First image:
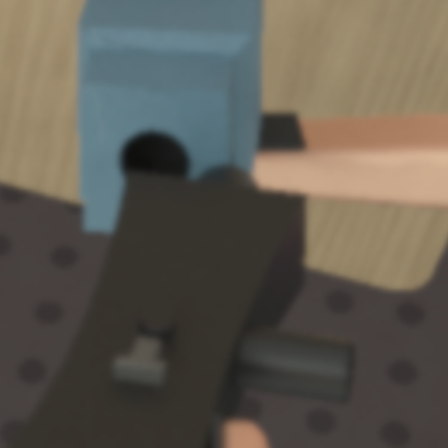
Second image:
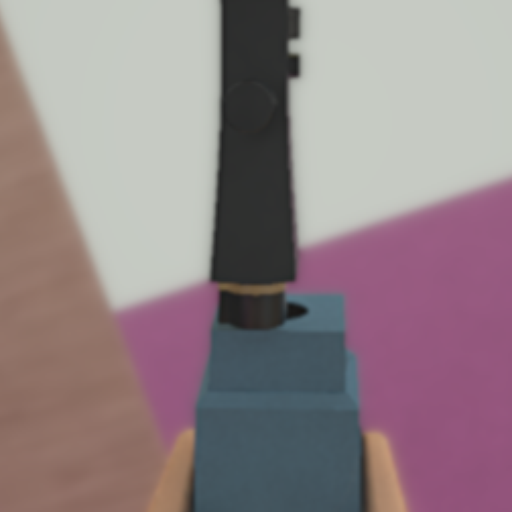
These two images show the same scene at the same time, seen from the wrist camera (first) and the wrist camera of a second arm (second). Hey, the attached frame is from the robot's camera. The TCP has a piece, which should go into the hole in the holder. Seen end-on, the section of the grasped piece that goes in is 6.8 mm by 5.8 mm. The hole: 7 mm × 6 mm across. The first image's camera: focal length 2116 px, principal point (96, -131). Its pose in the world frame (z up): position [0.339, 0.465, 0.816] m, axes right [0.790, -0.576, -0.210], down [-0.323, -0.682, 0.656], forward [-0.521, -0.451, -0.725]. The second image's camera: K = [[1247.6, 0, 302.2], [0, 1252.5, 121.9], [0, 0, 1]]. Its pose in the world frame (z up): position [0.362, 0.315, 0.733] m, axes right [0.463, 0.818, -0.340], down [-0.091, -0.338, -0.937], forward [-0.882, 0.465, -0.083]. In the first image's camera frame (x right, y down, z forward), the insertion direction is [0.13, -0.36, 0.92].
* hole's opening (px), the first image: (154, 162)
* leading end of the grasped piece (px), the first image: (229, 194)
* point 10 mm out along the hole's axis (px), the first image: (140, 225)
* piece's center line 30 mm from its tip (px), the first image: (143, 408)
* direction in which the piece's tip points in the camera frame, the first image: [0.26, -0.36, 0.90]
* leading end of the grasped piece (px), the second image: (256, 323)
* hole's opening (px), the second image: (280, 310)
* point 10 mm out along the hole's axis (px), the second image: (280, 218)
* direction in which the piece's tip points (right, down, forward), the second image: [0.00, 1.00, 0.07]
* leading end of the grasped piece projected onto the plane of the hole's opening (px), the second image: (256, 331)
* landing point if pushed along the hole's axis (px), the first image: (229, 188)
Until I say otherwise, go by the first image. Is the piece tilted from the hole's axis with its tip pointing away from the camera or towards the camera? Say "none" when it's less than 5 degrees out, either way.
none
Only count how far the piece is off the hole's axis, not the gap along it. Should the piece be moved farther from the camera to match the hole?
No
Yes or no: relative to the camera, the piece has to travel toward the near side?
Yes
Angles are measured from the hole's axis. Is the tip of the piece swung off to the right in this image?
Yes.
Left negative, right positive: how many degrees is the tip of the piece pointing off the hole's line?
7°
